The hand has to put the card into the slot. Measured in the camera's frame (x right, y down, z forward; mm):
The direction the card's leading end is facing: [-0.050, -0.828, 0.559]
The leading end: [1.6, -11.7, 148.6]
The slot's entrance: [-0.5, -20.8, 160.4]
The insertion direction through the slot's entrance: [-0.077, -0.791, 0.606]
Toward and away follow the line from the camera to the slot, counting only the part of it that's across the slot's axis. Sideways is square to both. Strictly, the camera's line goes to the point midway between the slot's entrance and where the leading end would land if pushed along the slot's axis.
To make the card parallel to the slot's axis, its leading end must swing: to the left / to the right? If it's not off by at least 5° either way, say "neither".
neither

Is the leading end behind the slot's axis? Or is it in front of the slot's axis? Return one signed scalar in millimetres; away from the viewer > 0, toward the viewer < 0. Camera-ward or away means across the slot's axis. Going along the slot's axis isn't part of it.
-4

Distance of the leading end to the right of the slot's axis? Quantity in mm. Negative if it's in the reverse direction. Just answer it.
+1

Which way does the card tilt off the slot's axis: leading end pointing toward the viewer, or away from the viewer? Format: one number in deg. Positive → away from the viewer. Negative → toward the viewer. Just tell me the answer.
-3
